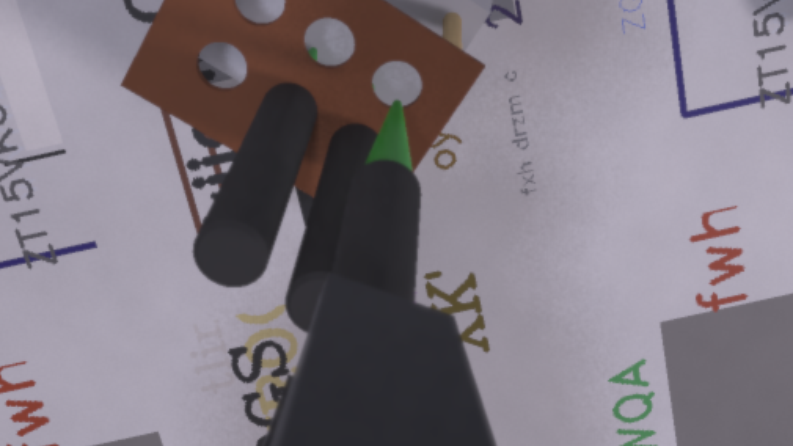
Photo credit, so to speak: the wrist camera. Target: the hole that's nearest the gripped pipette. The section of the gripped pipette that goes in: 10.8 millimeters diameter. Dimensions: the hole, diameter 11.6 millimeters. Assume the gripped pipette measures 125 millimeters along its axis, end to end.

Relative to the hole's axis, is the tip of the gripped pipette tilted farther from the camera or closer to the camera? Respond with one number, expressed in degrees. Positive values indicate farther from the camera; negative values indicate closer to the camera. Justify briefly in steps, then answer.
Tip at (397, 104)
50 mm back along its center line: (384, 196)
If it were straight, that would be at (384, 194)
The difference has a component of 1.6 px farther from the camera
At about 5.1 px/mm, that's 1.6 / 5.1 = 0.3 mm
Its rear end leans asin(0.3 / 50) = 0° that way
Answer: 0
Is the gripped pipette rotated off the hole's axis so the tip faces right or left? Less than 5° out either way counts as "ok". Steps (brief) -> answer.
Tip at (397, 104)
50 mm back along its center line: (384, 196)
If it were straight, that would be at (384, 194)
The difference has a component of 1.0 px right
At about 5.55 px/mm, that's 1.0 / 5.55 = 0.2 mm
Its rear end leans asin(0.2 / 50) = 0° that way
Answer: ok
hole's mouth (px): (396, 85)
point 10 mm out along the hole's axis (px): (394, 99)
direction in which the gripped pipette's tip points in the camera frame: [0.03, -0.49, 0.87]
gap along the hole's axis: 11.9 mm
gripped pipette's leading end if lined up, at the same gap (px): (394, 102)
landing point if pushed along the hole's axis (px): (399, 87)
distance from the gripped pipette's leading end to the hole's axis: 0.8 mm
